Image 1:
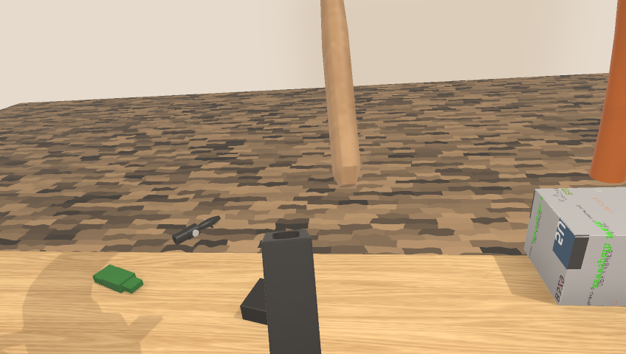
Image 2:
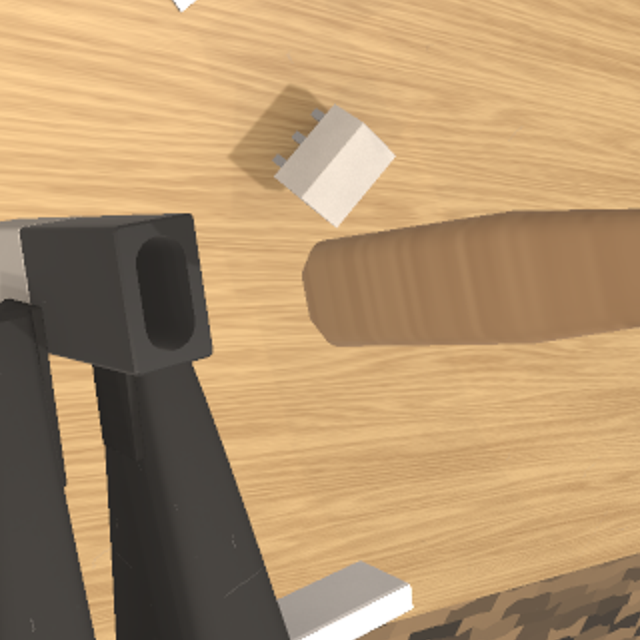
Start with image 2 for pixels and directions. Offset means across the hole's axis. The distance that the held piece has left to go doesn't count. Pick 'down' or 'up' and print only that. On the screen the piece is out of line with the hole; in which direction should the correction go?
down
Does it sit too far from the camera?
Yes.
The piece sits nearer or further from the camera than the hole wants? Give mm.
Further, 16.8 mm.
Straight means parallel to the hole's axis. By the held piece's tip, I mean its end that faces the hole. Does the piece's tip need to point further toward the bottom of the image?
No
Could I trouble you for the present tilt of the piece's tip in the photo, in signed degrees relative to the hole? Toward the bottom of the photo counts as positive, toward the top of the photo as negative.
+5.4°
